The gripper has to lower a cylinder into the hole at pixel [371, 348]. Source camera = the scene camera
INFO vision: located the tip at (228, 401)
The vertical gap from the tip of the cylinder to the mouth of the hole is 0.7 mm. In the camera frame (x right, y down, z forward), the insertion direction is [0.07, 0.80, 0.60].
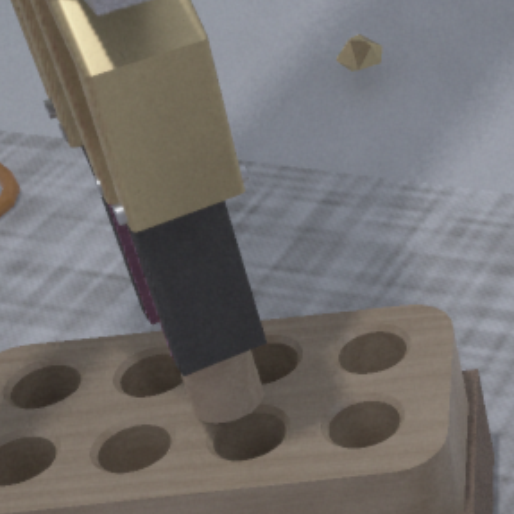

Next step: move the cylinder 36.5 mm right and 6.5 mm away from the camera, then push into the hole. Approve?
Not yet. Swing the cylinder's back end 4 degrees towards the camera, pivoting on its tip. Then make that move, and push it straight in.
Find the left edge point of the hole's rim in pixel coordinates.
(337, 357)
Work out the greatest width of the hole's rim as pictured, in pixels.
69 px
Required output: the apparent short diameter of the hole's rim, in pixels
41 px
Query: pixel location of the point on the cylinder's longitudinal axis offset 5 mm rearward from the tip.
(223, 384)
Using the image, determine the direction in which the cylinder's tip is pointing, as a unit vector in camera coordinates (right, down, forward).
[0.11, 0.83, 0.55]
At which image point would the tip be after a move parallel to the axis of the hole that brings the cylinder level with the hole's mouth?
(229, 403)
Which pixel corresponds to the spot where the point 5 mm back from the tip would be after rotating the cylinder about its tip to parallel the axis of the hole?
(224, 385)
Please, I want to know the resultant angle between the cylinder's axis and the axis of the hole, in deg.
4 degrees
